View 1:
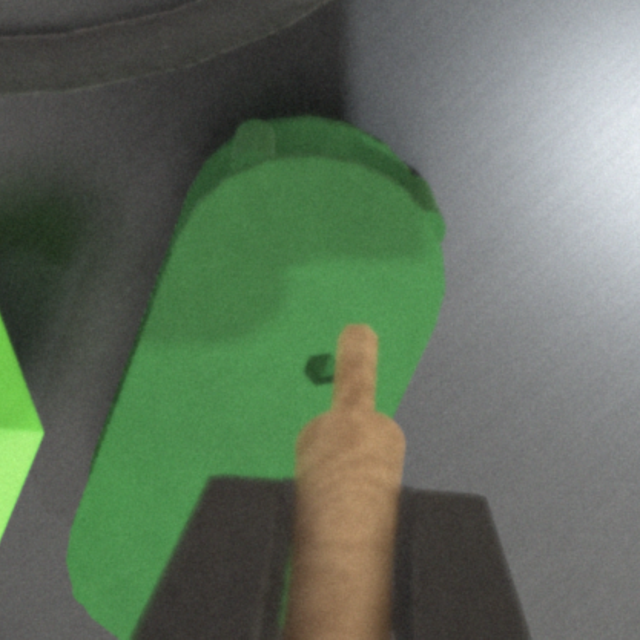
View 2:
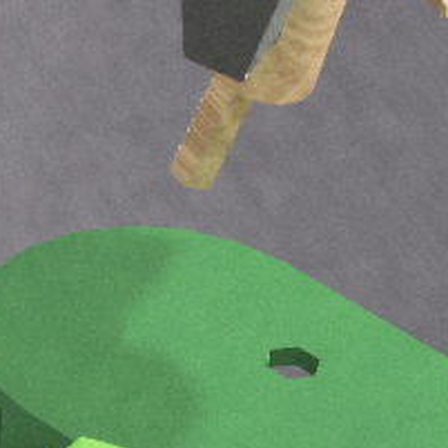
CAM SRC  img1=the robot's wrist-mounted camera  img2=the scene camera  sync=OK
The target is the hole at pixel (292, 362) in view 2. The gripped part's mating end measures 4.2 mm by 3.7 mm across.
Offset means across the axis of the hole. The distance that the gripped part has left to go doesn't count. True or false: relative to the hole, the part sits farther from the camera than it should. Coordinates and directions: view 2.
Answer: True

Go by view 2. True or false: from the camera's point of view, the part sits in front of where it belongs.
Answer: False

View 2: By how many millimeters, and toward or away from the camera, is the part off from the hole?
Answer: 6 mm away from the camera.

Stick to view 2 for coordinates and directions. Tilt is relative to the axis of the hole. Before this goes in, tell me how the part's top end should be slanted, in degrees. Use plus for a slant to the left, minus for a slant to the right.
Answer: +14°

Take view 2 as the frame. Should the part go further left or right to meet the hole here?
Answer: right

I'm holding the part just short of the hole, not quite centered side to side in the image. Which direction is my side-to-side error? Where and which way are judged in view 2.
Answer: Leftward.

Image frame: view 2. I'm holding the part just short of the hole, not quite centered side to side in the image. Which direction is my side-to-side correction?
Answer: Rightward.

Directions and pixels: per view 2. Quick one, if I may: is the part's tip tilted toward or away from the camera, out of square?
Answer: Away

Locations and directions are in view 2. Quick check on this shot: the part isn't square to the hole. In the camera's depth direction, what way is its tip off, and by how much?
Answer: Away from the camera, 12°
